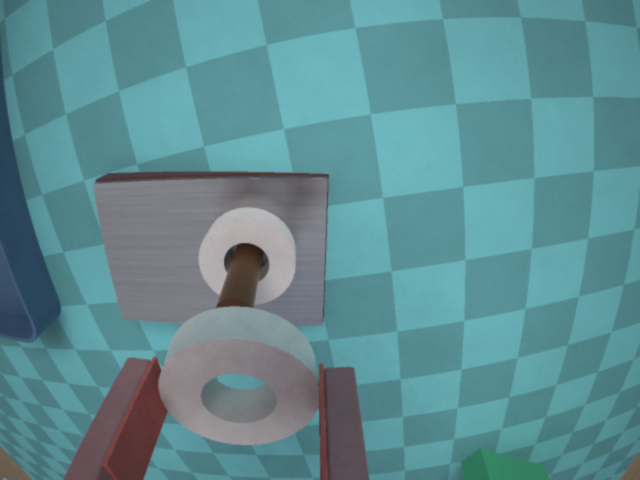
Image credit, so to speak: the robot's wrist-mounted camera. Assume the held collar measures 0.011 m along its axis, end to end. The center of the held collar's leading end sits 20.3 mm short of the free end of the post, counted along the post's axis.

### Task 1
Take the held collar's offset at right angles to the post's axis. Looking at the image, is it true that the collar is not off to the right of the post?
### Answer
No

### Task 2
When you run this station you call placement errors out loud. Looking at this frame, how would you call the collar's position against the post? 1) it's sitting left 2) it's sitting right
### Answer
2

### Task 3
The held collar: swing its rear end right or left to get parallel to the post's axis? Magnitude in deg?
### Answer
3° left

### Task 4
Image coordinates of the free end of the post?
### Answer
[233, 314]

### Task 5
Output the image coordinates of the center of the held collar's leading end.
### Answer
[241, 366]

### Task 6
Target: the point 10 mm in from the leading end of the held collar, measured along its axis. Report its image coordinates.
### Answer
[238, 397]

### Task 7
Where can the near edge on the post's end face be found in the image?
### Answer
[236, 299]

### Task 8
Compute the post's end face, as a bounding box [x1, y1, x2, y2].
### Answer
[214, 298, 251, 329]

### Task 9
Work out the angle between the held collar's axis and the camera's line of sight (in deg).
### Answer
44

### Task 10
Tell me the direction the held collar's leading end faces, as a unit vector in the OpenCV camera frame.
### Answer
[-0.11, -0.40, 0.91]

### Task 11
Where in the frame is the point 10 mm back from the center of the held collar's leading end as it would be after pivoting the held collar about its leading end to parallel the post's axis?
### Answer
[236, 396]

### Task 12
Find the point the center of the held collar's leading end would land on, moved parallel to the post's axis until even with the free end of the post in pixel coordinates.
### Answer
[249, 316]
